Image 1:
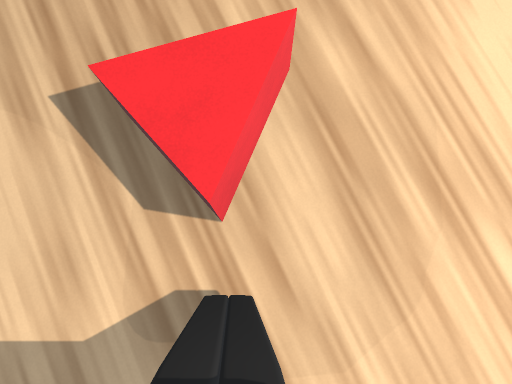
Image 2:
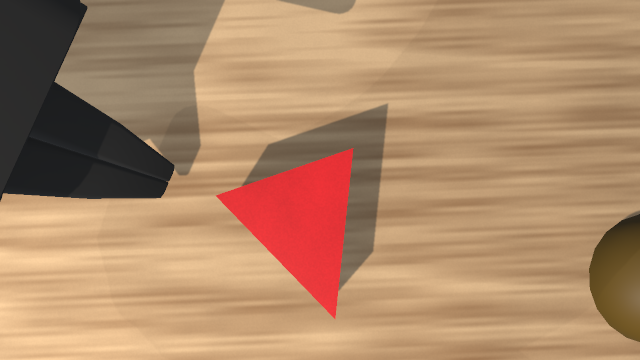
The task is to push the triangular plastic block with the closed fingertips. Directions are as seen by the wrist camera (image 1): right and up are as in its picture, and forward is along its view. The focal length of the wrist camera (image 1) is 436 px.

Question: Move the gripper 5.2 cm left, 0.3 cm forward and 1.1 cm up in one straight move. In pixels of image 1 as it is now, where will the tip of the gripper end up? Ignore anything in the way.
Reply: [56, 262]

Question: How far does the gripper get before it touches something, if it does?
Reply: All the way
